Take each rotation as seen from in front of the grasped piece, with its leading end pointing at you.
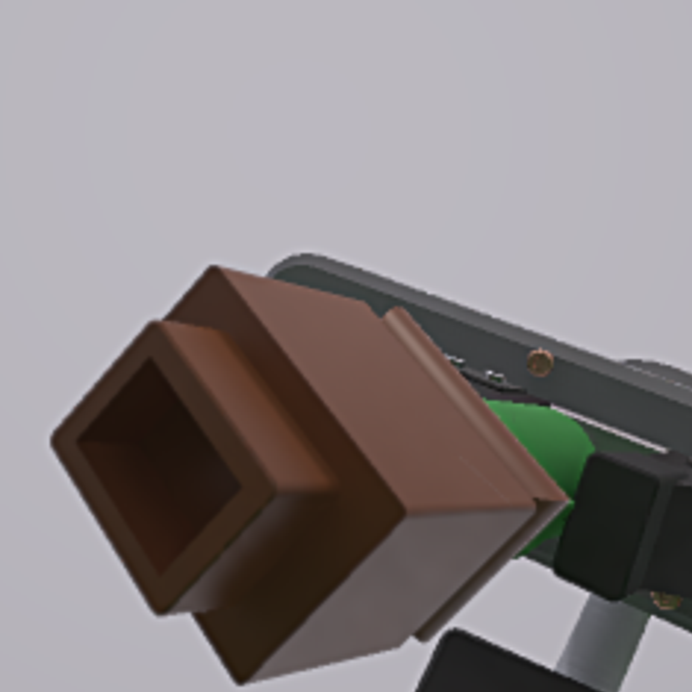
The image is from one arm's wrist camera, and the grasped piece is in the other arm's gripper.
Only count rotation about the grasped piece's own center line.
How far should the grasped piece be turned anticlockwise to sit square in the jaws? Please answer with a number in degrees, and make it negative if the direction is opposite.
+26
